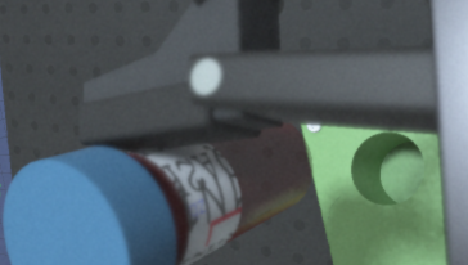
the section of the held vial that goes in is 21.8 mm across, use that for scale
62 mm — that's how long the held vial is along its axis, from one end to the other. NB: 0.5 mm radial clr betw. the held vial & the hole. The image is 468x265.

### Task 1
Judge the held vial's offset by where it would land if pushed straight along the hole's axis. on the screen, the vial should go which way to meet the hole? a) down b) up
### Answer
b
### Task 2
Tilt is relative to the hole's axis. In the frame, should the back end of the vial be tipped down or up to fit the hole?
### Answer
up
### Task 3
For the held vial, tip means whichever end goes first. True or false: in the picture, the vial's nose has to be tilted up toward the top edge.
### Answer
False
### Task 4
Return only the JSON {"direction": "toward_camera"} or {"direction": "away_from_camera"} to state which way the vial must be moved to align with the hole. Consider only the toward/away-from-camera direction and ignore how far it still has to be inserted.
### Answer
{"direction": "toward_camera"}
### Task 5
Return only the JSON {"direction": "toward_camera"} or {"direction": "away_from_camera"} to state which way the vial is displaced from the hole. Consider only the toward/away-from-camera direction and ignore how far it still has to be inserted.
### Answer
{"direction": "away_from_camera"}
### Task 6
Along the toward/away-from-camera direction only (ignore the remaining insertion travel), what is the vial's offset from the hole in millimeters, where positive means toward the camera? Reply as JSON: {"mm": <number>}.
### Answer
{"mm": -3.6}
